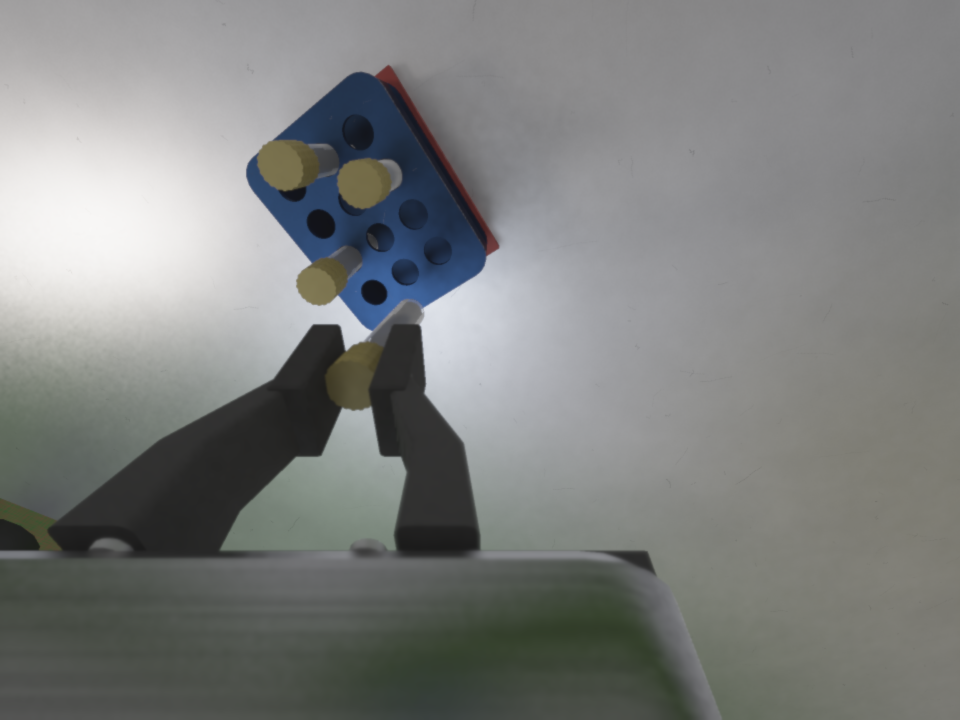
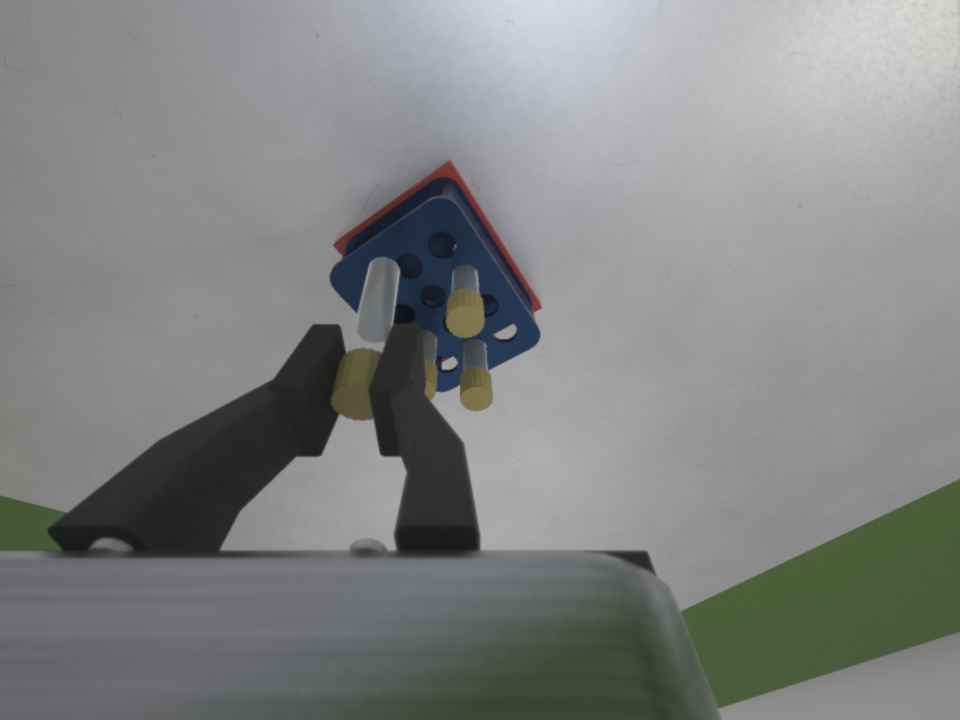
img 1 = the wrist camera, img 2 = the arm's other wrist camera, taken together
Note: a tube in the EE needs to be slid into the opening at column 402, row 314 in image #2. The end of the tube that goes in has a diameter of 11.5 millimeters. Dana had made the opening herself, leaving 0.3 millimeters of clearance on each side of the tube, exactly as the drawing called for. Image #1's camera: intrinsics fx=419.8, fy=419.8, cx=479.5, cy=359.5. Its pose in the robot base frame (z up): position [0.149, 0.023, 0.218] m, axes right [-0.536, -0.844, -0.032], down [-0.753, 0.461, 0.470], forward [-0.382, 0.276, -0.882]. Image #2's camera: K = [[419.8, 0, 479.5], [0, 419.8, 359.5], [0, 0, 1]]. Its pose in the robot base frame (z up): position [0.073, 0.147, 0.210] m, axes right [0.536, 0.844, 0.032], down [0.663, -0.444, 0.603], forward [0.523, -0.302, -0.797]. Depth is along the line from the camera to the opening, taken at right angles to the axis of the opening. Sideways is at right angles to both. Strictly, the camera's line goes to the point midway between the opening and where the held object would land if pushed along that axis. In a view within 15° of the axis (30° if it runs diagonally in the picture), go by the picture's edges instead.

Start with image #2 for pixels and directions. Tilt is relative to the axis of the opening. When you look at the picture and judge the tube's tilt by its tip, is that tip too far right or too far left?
The tip is too far left.
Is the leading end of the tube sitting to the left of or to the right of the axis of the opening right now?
left
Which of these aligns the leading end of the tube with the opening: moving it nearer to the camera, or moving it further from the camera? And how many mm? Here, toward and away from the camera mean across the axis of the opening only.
further, 31.5 mm
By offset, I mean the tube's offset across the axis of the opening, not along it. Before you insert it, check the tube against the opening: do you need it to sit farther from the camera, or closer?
Farther
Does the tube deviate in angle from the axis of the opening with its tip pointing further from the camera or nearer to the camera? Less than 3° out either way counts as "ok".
nearer
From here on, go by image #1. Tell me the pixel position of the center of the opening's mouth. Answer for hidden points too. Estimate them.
(413, 214)
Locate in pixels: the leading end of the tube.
(411, 312)
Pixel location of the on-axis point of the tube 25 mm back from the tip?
(394, 332)
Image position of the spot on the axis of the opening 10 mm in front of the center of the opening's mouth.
(408, 218)
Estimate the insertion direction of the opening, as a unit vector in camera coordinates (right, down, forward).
[0.03, -0.47, 0.88]
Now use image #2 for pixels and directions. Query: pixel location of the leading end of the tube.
(384, 269)
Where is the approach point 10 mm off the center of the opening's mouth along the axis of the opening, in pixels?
(400, 326)
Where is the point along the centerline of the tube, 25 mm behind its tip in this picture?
(377, 307)
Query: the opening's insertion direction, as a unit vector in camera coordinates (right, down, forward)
[-0.03, -0.60, 0.80]
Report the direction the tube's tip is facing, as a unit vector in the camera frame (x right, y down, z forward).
[-0.07, -0.67, 0.73]
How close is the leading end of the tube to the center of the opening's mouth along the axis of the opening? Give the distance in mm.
23.0 mm
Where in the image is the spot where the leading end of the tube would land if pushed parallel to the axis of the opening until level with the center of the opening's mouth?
(392, 245)
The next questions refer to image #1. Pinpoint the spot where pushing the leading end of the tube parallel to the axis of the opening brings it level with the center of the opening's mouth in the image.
(420, 293)
